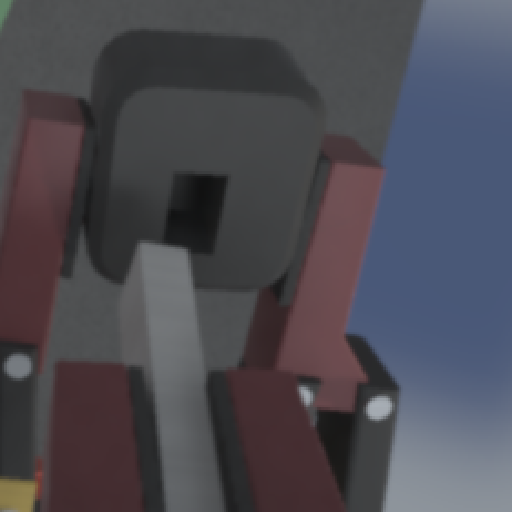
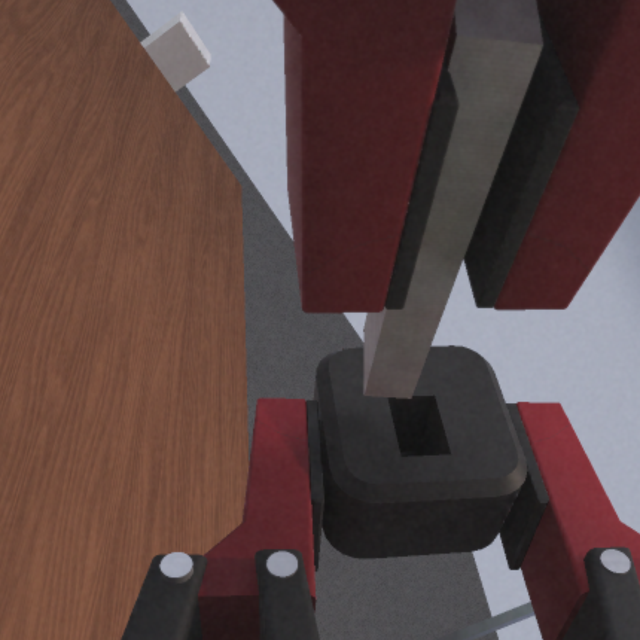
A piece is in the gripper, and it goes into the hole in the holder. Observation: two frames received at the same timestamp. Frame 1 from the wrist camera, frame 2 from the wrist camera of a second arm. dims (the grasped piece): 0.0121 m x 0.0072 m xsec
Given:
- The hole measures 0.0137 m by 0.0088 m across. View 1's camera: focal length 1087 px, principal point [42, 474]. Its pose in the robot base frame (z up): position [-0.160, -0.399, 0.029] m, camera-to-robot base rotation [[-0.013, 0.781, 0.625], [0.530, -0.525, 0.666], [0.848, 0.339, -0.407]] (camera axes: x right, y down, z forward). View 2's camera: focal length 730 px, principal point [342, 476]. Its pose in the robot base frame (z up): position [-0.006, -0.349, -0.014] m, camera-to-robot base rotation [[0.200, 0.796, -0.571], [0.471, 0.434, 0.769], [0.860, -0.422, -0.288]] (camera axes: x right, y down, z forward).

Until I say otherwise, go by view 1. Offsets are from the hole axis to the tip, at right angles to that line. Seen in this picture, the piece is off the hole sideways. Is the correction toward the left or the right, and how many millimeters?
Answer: Toward the right, 8.9 mm
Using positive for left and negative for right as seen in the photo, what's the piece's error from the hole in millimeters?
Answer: +8.9 mm
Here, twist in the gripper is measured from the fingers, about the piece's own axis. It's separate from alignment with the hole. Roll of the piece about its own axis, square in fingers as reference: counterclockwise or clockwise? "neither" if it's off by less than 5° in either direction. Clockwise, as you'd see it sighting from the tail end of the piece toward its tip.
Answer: Clockwise
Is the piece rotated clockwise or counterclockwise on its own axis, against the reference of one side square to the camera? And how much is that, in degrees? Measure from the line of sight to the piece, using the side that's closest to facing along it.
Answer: Clockwise, 21°
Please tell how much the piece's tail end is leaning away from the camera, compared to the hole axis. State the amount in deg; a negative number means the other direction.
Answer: 11
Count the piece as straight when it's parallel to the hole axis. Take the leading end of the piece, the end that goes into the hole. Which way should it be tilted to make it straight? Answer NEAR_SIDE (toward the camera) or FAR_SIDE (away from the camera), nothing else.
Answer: FAR_SIDE
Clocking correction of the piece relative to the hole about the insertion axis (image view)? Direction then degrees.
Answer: CCW 7 deg
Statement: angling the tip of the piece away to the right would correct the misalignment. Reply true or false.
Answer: false
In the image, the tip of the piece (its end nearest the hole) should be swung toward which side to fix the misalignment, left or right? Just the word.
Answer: left
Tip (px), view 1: [151, 277]
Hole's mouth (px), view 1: [194, 214]
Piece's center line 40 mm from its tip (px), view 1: [174, 489]
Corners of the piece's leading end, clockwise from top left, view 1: [139, 241], [187, 249], [163, 311], [118, 304]
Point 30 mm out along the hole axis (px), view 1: [226, 309]
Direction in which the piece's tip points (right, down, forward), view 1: [-0.01, -0.77, 0.63]
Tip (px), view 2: [386, 363]
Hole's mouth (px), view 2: [418, 425]
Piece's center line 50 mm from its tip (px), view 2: [475, 59]
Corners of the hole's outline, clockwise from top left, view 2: [387, 397], [434, 395], [451, 454], [401, 456]
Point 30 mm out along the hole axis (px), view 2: [455, 288]
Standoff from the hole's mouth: 17.6 mm
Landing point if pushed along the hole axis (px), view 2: [372, 436]
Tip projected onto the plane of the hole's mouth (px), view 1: [138, 224]
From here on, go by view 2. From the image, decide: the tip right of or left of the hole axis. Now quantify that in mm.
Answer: Left, 7.4 mm
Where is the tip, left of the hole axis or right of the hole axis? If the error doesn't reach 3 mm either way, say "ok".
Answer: Left
